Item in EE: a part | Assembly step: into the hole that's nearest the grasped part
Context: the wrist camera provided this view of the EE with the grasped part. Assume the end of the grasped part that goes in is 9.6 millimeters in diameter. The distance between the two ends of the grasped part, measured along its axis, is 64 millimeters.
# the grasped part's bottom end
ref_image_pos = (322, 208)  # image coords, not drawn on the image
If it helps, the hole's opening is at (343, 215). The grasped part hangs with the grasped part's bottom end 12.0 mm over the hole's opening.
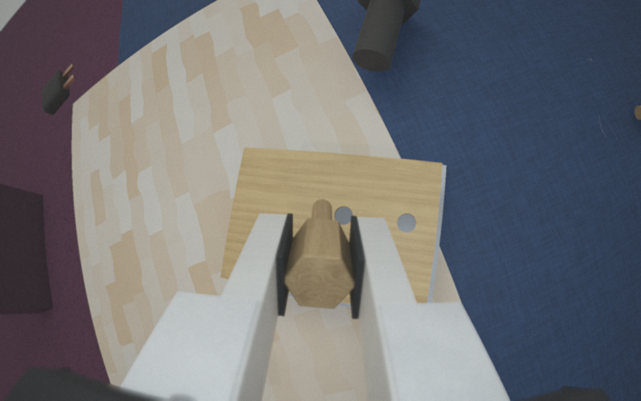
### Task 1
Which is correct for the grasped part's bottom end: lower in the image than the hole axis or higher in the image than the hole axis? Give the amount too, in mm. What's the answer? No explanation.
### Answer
higher, 2.1 mm
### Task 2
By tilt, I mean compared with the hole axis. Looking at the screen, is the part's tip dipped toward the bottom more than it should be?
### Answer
No
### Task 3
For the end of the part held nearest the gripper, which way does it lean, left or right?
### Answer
right
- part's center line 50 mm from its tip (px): (320, 261)
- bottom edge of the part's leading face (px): (322, 217)
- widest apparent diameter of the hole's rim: 19 px
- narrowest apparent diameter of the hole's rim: 18 px
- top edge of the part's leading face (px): (322, 199)
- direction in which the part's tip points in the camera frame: [0.02, -0.35, 0.94]
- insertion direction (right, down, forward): [0.23, 0.19, 0.95]
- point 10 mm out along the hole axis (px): (340, 212)
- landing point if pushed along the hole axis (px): (327, 212)
